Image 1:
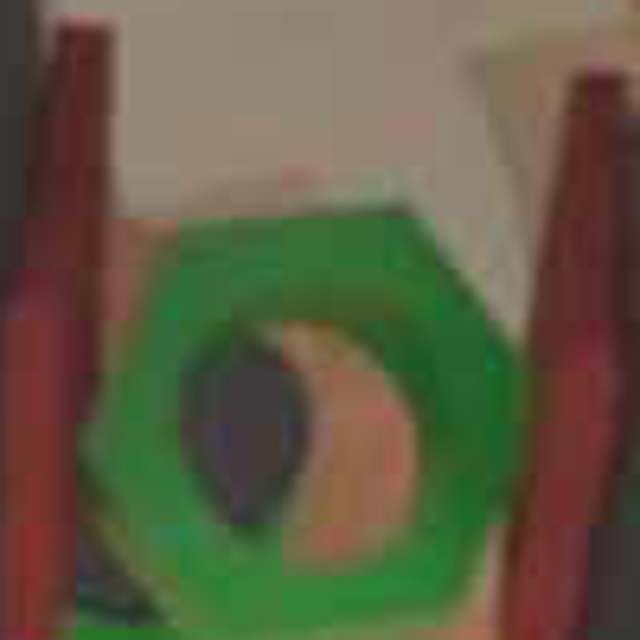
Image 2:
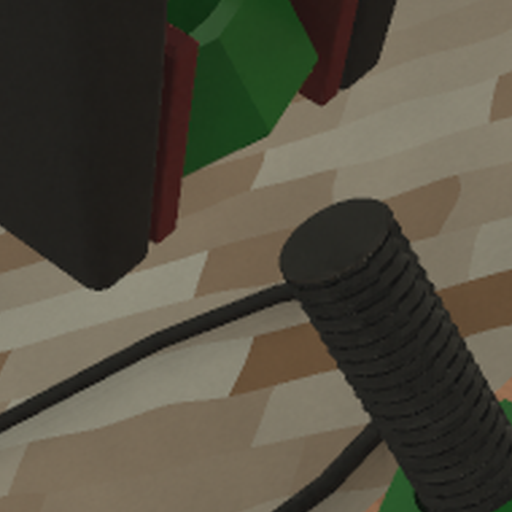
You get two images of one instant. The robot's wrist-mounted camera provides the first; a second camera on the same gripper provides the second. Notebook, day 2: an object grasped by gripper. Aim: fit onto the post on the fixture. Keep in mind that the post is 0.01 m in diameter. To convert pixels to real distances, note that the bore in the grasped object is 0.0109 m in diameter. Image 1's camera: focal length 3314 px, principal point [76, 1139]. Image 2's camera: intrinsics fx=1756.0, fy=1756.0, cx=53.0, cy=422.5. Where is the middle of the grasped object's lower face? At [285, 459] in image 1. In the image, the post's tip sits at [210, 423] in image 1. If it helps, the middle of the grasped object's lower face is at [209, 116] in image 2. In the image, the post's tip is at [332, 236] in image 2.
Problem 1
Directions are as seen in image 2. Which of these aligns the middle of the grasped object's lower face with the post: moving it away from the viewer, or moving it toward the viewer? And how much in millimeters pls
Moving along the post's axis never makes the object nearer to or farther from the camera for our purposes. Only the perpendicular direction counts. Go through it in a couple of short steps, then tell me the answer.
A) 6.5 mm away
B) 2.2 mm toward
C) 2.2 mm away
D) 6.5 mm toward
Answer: Image 2: leading end at [209, 116], post at [332, 236]
Image 1: leading end at [285, 459], post at [210, 423]
Let g be the gap along the axis, d the offset away from image 2's camera, and s the offset to the right in image 2
s ≈ -3.4 mm
In image 2 it looks 12.5 mm out along the axis: 0.87 g + 0.5 d + 0.01 s = 12.5
In image 1 it looks 0.9 mm out along the axis: 0.24 g - 0.97 d + 0.04 s = 0.9
Solving: g = 13.2 mm, d = 2.2 mm
Answer: B
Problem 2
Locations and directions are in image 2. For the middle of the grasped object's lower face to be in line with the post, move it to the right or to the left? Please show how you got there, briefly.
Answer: Leading end at [209, 116], post at [332, 236]
Gap along the axis ≈ 13.2 mm
Pushed straight on, it lands at [288, 246]
Its miss has a component of 43.2 px to the left
Scale that way ≈ 12.88 px/mm
Offset = 43.2 / 12.88 = 3.4 mm
Answer: Right
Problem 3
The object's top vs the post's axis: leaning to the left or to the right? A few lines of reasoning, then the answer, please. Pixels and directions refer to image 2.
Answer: Leading end at [209, 116]
10 mm back along its center line: [146, 6]
If it were straight, that would be at [143, 9]
The difference has a component of 4.1 px to the right
At about 13.9 px/mm, that's 4.1 / 13.9 = 0.3 mm
Its top leans asin(0.3 / 10) = 2° that way, so its leading end points to the left
Answer: Right
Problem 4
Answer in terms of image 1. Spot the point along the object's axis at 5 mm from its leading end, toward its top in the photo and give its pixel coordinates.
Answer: [302, 436]
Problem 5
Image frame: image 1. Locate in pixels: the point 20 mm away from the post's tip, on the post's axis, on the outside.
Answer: [291, 328]
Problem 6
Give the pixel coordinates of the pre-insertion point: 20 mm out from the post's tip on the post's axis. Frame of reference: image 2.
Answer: [210, 30]
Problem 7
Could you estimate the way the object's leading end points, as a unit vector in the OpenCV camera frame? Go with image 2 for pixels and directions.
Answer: [0.50, 0.72, 0.48]
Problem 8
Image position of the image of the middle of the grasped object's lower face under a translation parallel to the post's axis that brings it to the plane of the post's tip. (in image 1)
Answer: [232, 510]
